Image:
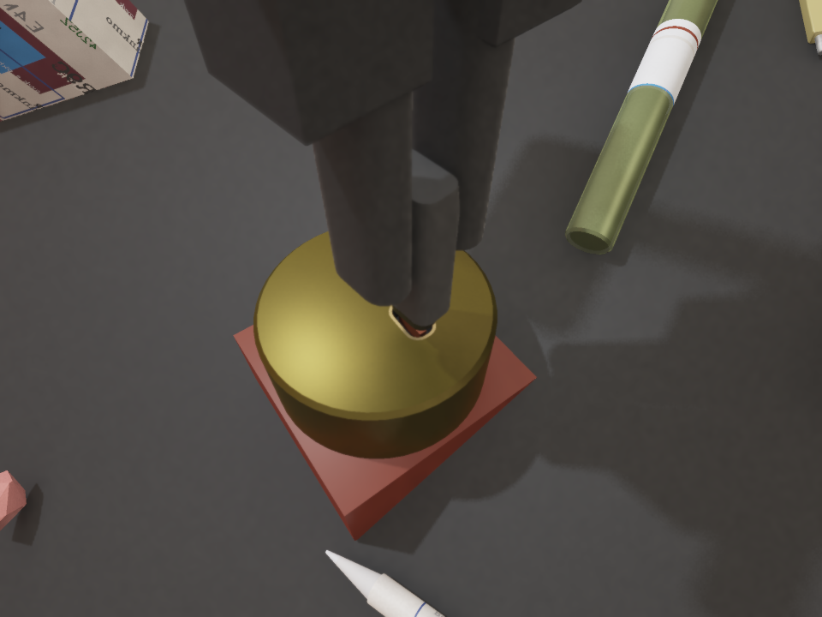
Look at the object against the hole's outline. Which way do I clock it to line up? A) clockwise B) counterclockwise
A

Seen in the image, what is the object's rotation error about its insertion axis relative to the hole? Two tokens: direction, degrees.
anticlockwise 7

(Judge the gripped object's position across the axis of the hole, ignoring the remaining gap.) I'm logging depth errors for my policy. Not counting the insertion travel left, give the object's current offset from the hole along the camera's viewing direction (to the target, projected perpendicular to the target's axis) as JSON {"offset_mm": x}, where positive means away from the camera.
{"offset_mm": -4}

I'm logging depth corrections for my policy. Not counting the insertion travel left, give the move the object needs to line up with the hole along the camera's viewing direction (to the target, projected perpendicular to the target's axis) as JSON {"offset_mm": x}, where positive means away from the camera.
{"offset_mm": 4}
